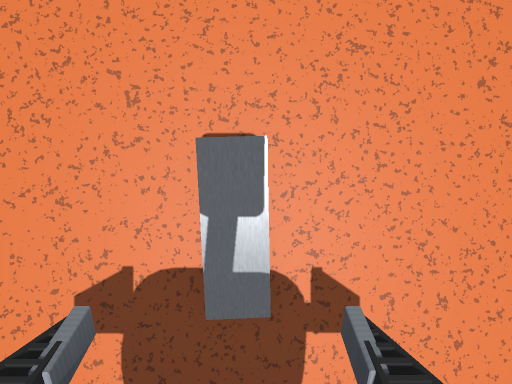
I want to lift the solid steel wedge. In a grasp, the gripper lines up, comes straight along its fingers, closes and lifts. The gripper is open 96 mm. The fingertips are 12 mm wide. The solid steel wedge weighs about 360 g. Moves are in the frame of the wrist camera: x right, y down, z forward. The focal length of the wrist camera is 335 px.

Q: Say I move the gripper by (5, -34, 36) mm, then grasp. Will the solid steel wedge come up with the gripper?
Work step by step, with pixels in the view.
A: Open fingertips: (138, 222) and (333, 224)
Their height above the table: 22 mm
Way in: clear.
Between the pads: nothing. They close 6 mm short of it.
Answer: No.
